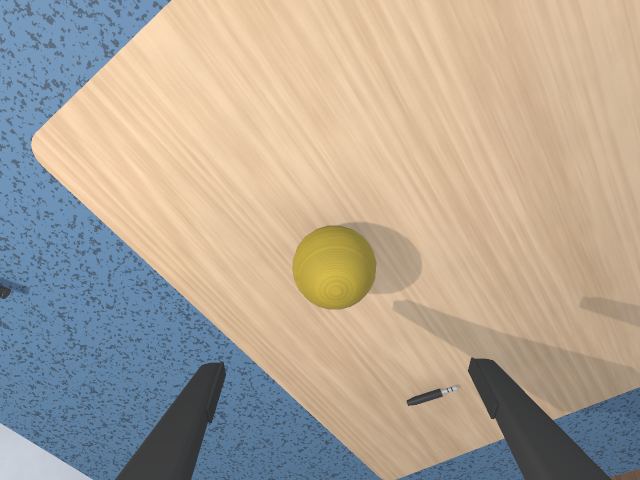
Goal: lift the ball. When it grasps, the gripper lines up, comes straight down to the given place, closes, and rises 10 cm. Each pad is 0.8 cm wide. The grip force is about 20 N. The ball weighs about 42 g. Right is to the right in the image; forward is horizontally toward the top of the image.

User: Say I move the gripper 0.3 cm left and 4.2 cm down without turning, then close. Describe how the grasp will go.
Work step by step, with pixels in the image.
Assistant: Open fingertips: (238, 304) and (431, 301)
Their height above the table: 6.0 cm
Way in: clear.
Between the pads: nothing. They close 0.9 cm short of it.
Answer: The fingers miss it, and close on air.

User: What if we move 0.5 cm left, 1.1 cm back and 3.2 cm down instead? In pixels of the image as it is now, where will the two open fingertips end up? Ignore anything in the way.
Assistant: (232, 334) and (429, 331)

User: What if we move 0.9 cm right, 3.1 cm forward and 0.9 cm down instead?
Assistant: (242, 293) and (498, 288)
